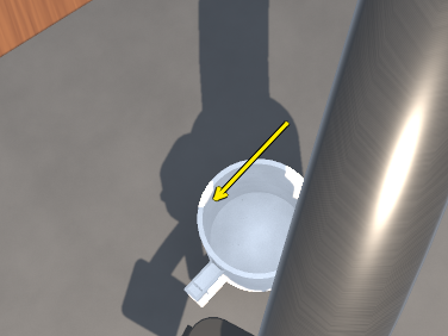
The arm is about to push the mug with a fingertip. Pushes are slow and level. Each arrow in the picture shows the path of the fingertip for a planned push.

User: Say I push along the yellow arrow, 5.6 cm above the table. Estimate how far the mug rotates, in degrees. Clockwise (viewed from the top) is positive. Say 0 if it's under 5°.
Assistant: -38
